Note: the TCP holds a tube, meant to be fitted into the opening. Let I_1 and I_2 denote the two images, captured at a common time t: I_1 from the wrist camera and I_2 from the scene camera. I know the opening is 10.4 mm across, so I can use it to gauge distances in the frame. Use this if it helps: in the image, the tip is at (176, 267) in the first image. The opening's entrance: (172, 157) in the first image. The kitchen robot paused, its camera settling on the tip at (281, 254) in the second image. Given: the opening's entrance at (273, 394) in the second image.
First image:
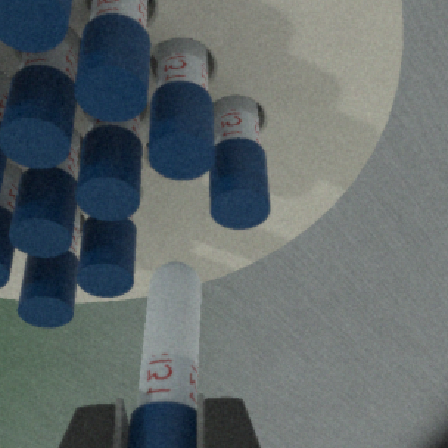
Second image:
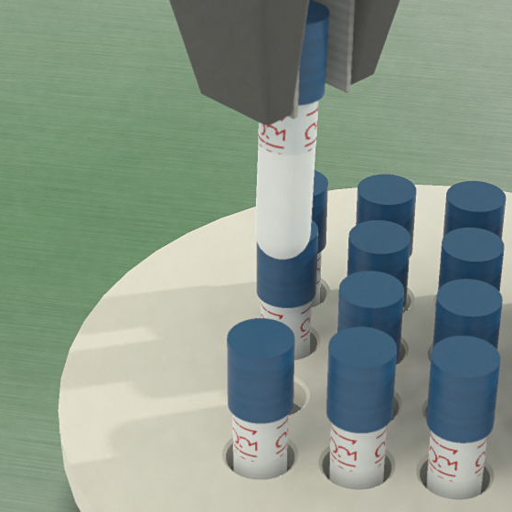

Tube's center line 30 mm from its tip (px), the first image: (164, 441)
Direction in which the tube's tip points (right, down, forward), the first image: [-0.05, -0.77, 0.63]
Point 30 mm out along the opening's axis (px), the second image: (275, 233)
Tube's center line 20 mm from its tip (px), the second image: (287, 132)
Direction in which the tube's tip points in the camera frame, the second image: [-0.03, 0.85, 0.52]
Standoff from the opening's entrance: 28 mm
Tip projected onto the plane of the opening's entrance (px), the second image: (279, 405)
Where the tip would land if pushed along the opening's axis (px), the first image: (178, 146)
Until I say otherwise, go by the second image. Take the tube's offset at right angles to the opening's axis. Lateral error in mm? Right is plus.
1 mm
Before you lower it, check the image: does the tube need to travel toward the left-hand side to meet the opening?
Yes
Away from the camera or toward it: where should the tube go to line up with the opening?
Away from it
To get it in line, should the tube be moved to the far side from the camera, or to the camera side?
To the far side from the camera, 3 mm.
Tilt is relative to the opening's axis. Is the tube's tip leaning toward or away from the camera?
It's leaning toward the camera.
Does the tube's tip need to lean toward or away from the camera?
It needs to lean away from the camera.
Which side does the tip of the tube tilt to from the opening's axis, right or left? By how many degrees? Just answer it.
Left, 2 degrees
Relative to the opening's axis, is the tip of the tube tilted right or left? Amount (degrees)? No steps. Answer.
Left, 2 degrees
